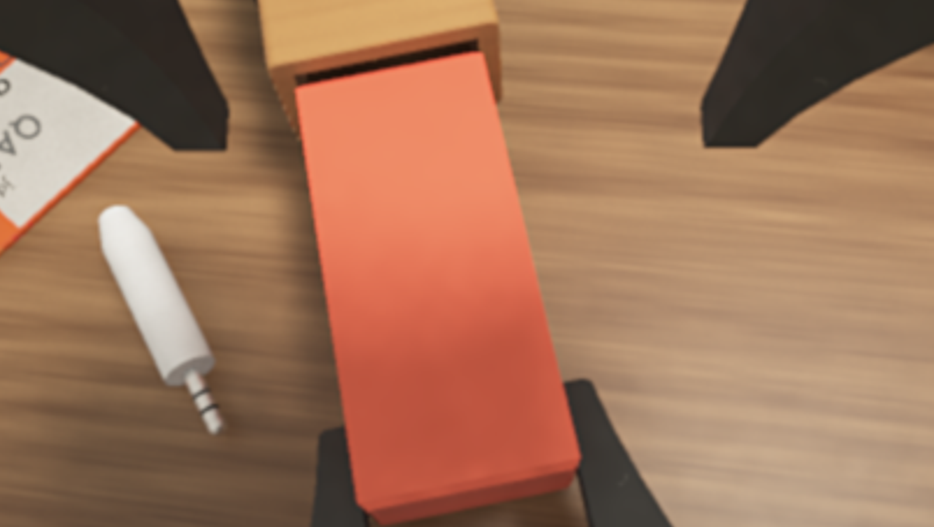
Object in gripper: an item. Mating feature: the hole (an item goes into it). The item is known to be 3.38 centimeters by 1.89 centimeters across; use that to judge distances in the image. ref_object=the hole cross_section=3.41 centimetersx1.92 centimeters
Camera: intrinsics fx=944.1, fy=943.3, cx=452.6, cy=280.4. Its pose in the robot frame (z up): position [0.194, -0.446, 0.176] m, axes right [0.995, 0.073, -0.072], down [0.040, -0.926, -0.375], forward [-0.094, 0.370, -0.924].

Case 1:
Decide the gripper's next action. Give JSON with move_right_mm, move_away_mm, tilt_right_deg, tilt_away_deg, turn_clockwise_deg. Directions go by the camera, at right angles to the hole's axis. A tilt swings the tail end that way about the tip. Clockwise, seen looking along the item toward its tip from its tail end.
{"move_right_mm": 0.0, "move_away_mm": -0.1, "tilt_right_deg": 0, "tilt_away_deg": 0, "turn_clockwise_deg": -1}
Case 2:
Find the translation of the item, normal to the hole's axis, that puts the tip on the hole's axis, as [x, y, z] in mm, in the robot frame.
[0.0, 0.0, 0.1]
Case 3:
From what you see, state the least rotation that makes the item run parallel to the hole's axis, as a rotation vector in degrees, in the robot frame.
[0, 0, 0]
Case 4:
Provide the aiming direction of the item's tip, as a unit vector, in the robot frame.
[-0.26, 0.97, 0.00]
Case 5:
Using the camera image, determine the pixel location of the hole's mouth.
(392,86)
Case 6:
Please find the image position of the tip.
(394,95)
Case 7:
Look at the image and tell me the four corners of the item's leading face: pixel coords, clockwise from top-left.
(303,86), (474,52), (477,103), (321,134)
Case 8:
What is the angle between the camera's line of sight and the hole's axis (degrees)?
55.4
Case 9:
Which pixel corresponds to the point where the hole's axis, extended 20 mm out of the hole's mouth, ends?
(410,177)
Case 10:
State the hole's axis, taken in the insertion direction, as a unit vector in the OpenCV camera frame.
[-0.19, -0.91, 0.38]
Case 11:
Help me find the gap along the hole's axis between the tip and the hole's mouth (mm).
2
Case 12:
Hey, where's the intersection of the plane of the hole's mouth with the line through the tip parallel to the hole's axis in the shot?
(392,86)
